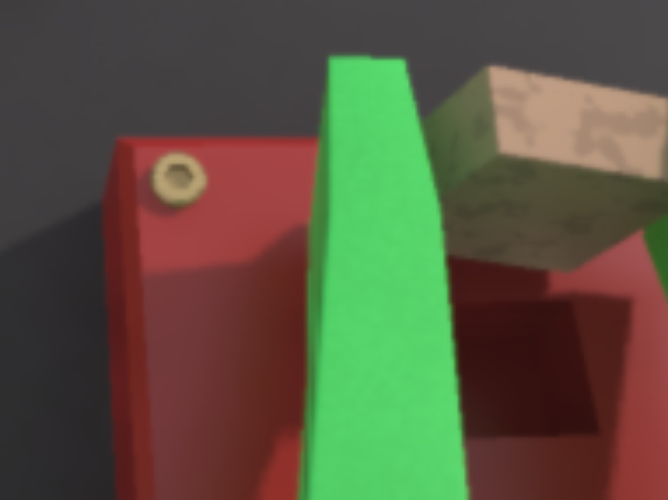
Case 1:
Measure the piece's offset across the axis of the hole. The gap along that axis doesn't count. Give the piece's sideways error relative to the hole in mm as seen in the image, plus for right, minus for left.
+1.9 mm
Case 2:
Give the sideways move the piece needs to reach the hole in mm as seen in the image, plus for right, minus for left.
-1.9 mm
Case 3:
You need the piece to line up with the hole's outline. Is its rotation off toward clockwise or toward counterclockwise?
It's off toward clockwise.
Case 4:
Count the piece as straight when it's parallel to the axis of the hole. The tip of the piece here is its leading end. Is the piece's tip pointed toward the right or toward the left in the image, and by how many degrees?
Toward the left, 13°
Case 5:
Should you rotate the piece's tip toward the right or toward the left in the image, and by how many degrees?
Toward the right, 13°
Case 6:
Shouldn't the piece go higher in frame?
No
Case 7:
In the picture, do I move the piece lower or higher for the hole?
Move it lower in the picture.
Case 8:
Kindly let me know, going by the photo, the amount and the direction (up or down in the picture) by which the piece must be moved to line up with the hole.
Down, 13.3 mm
